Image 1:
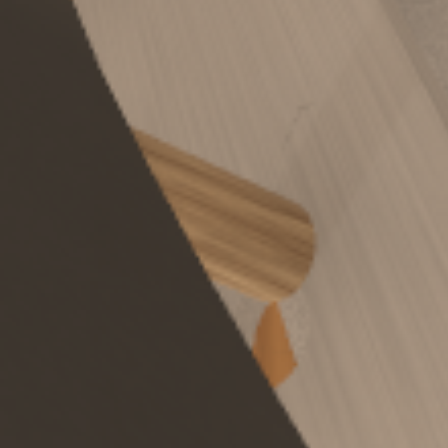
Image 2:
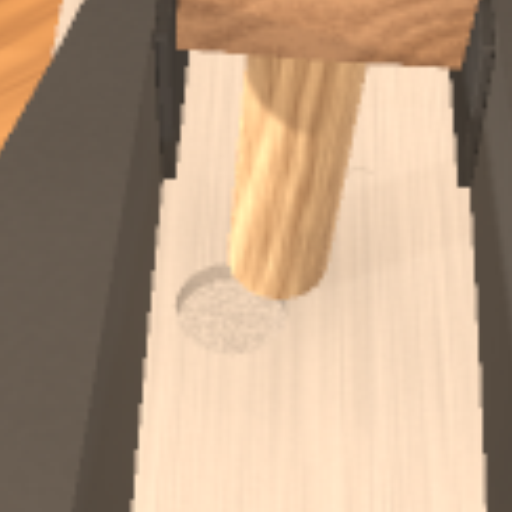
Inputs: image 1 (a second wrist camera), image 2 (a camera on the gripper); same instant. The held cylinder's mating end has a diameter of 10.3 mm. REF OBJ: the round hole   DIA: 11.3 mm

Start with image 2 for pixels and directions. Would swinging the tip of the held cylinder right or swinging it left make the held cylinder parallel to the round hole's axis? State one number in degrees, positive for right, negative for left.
3
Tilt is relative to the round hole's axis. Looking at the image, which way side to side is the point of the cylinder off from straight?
Left
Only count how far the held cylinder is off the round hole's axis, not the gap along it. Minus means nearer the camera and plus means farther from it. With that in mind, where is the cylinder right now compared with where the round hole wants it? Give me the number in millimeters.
+6.2 mm
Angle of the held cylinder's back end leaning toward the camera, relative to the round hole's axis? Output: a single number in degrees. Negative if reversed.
4
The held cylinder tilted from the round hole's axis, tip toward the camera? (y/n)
No
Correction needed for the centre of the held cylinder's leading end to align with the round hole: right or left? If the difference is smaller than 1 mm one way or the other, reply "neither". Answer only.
Left
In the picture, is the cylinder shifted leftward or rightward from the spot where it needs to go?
It's shifted rightward.
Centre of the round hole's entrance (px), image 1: (267, 330)
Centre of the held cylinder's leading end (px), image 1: (275, 250)
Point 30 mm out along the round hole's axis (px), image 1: (13, 221)
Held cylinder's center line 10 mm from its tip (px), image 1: (202, 217)
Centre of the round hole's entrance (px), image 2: (231, 308)
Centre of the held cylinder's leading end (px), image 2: (278, 256)
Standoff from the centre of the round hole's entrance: 0.6 mm
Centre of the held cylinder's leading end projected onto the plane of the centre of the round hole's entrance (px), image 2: (277, 260)
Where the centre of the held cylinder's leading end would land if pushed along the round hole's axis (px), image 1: (280, 252)
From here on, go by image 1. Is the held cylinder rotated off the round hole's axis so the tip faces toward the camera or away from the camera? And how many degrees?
Away, 5°
